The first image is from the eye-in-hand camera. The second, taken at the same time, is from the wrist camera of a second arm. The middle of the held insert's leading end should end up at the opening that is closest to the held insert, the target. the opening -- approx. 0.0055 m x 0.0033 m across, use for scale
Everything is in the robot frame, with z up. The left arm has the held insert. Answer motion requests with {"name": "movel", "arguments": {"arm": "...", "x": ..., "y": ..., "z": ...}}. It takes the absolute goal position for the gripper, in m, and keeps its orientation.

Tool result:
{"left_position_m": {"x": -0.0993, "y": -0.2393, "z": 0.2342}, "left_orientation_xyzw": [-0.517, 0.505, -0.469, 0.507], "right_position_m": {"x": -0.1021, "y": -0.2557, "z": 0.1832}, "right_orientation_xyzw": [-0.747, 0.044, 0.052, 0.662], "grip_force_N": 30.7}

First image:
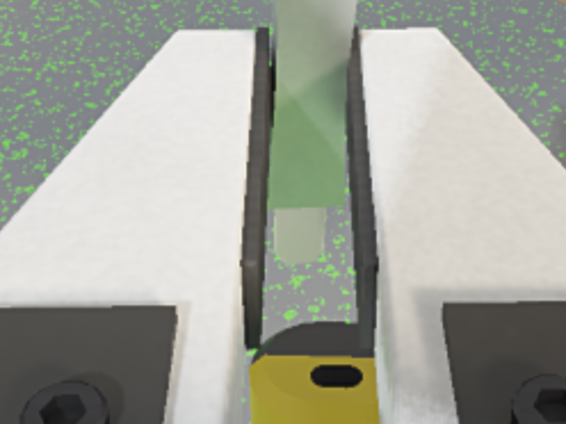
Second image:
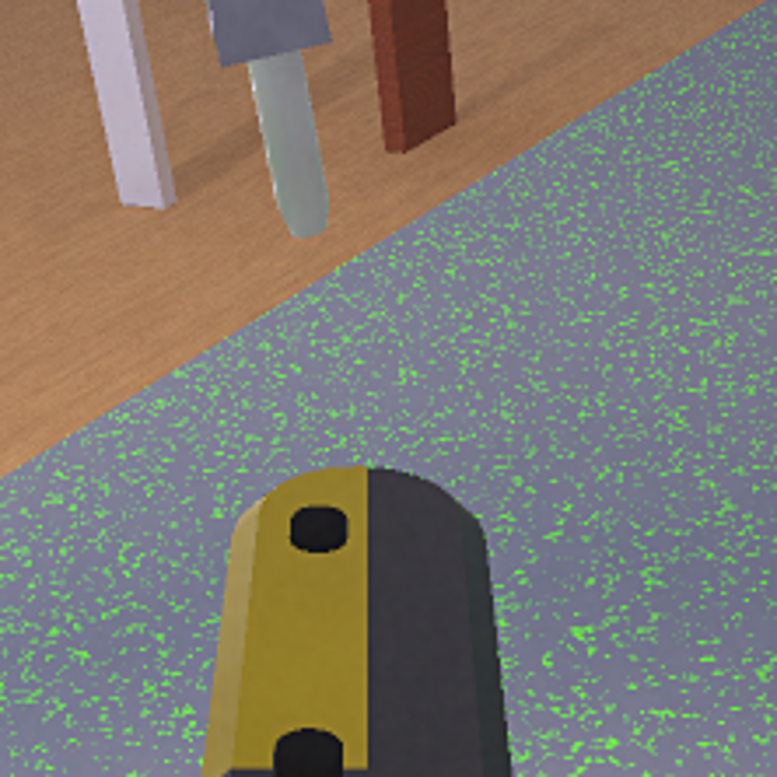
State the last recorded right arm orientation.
[-0.747, 0.044, 0.052, 0.662]
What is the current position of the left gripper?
{"x": -0.0993, "y": -0.2393, "z": 0.2342}
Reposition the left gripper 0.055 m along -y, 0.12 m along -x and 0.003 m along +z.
{"name": "movel", "arguments": {"arm": "left", "x": -0.2193, "y": -0.2943, "z": 0.2372}}
